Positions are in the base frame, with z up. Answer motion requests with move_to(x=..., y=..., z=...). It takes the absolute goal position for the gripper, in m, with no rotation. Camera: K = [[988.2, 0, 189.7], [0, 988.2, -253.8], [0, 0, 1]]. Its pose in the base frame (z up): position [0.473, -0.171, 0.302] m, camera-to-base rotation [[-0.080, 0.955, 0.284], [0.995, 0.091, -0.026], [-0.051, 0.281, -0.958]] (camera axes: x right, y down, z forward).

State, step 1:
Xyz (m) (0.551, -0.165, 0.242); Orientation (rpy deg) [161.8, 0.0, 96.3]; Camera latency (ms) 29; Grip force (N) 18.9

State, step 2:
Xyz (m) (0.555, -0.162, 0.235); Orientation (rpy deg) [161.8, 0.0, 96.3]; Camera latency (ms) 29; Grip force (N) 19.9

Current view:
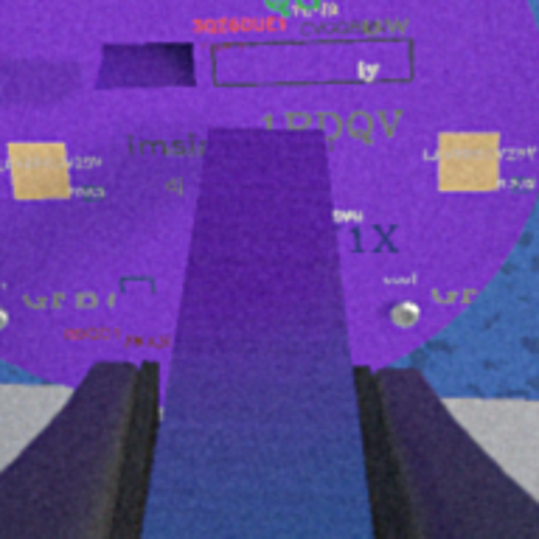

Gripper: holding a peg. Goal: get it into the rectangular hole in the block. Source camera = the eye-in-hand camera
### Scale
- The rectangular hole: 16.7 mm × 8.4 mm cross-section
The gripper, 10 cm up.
move_to(x=0.555, y=-0.162, z=0.335)

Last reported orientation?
[161.8, 0.0, 96.3]
